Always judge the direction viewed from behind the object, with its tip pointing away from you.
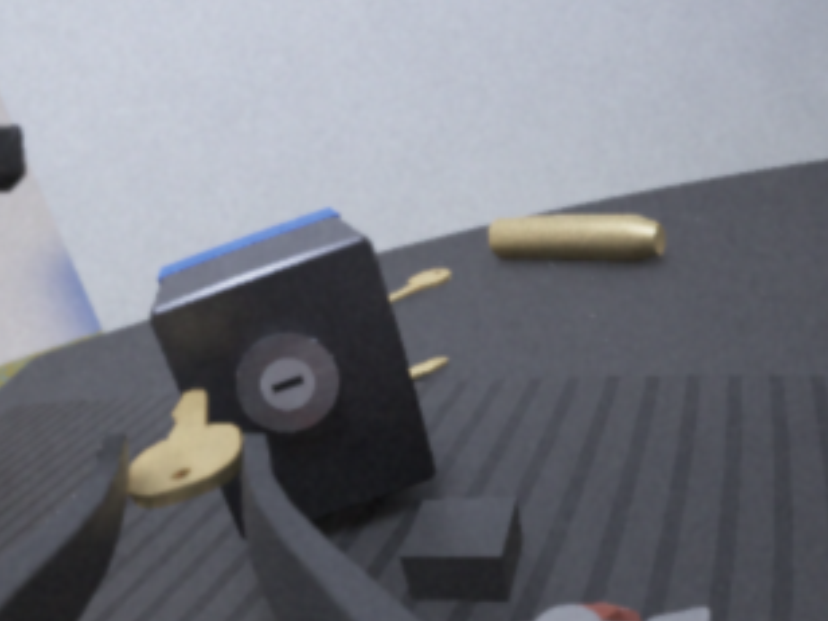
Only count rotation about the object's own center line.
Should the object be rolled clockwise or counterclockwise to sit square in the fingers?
Clockwise
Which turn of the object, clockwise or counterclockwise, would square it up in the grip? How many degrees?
21 degrees clockwise
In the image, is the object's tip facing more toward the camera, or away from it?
Away
